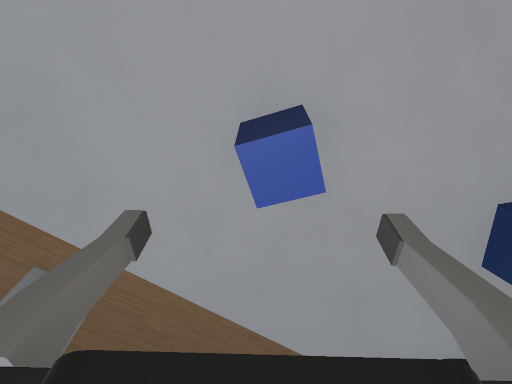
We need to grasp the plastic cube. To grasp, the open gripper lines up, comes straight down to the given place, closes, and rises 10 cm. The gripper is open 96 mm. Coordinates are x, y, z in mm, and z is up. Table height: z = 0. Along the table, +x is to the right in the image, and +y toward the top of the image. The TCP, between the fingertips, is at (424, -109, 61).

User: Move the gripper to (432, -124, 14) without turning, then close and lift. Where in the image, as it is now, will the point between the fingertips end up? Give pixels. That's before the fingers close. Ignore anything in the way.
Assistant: (275, 193)

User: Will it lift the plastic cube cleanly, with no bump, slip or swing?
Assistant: No

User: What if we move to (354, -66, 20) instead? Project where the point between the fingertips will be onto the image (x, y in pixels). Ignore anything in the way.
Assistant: (116, 93)

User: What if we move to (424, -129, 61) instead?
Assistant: (262, 257)
